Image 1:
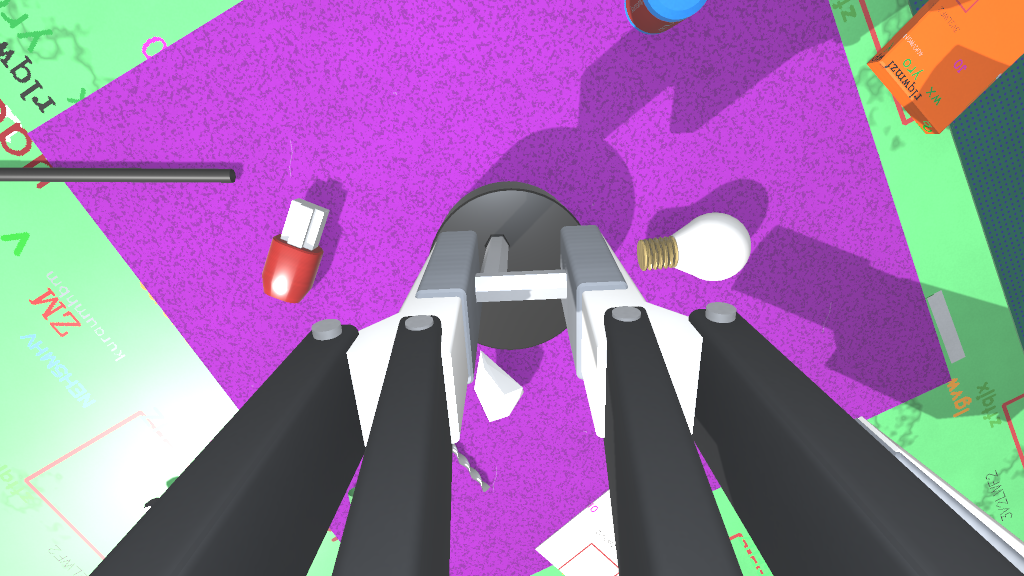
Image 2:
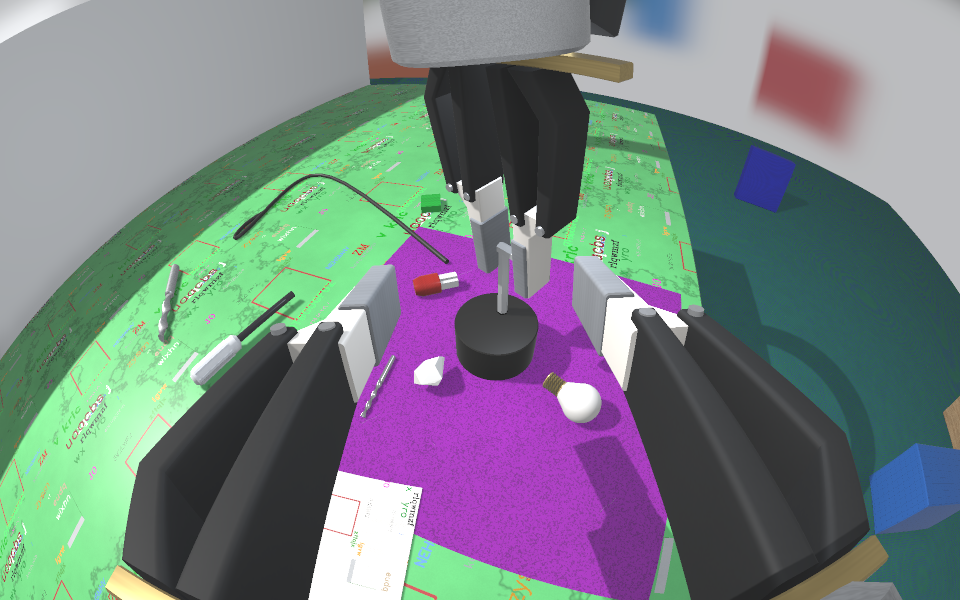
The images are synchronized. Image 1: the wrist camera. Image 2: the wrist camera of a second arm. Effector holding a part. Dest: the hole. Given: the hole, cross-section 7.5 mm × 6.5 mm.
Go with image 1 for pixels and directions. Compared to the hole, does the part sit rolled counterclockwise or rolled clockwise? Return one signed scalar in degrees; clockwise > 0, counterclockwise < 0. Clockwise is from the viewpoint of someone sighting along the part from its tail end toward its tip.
-3
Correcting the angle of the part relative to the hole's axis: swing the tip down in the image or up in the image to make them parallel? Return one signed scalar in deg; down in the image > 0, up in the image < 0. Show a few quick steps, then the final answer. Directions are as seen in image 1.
Tip at (497, 245)
50 mm back along its center line: (491, 286)
If it were straight, that would be at (500, 287)
The difference has a component of 0.7 px up in the image
At about 4.05 px/mm, that's 0.7 / 4.05 = 0.2 mm
Its tail end leans asin(0.2 / 50) = 0° that way
Answer: 0
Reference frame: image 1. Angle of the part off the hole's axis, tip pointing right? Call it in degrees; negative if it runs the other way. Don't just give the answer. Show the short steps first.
Tip at (497, 245)
50 mm back along its center line: (491, 286)
If it were straight, that would be at (500, 287)
The difference has a component of 8.7 px left
At about 4.21 px/mm, that's 8.7 / 4.21 = 2.1 mm
Its tail end leans asin(2.1 / 50) = 2° that way, so its tip points right
Answer: 2
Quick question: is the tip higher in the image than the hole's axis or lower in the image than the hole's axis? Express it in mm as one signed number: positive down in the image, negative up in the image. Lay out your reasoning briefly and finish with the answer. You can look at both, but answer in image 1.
Tip at (497, 245), hole at (497, 245)
Gap along the axis ≈ 0.3 mm
Pushed straight in, it lands at (497, 245)
Its miss has a component of 0.0 px up in the image
Scale that way ≈ 3.0 px/mm
Offset = 0.0 / 3.0 = 0.0 mm
Answer: 0.0
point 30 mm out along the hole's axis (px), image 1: (498, 267)
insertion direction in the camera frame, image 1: [-0.04, -0.27, 0.96]
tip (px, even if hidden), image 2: (502, 310)
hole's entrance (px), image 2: (502, 310)
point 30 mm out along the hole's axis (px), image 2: (504, 277)
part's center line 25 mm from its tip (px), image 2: (503, 282)
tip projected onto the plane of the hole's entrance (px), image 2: (502, 311)
